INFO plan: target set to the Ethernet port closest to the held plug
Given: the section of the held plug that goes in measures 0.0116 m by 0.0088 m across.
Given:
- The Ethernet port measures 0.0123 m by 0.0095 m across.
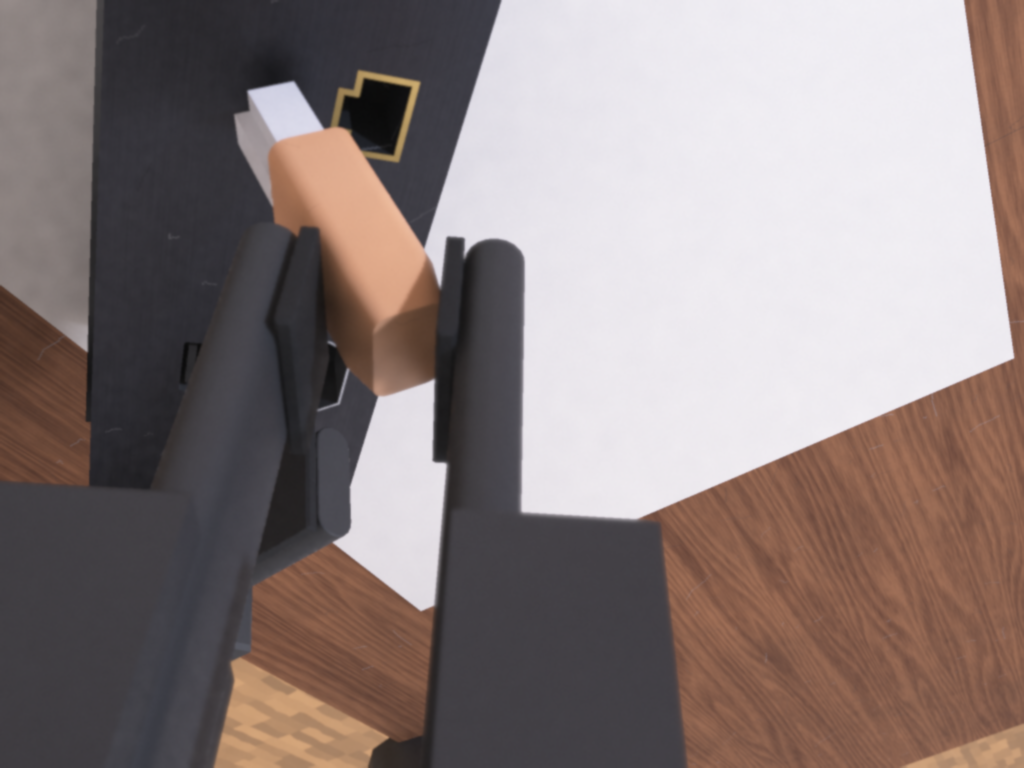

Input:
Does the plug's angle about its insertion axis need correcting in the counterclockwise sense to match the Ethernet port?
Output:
No.

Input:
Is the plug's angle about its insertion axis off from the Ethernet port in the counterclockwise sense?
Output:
Yes.

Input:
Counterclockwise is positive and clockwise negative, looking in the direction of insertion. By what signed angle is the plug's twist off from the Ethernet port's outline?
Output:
+13°

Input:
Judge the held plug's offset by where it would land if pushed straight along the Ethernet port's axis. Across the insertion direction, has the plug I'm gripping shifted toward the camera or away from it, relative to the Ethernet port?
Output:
It has shifted toward the camera.

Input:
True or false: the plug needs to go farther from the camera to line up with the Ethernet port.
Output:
True

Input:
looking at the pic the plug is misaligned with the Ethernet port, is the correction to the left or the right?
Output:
to the right

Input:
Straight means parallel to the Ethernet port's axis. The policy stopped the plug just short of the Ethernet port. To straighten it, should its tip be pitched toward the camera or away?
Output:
Its tip should be pitched away from the camera.

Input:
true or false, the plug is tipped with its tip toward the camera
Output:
true

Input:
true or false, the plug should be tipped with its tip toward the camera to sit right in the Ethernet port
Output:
false

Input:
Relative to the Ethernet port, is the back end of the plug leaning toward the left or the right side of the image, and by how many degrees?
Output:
Toward the right side, 18 degrees

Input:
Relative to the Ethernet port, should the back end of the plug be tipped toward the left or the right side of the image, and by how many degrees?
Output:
Toward the left side, 18 degrees
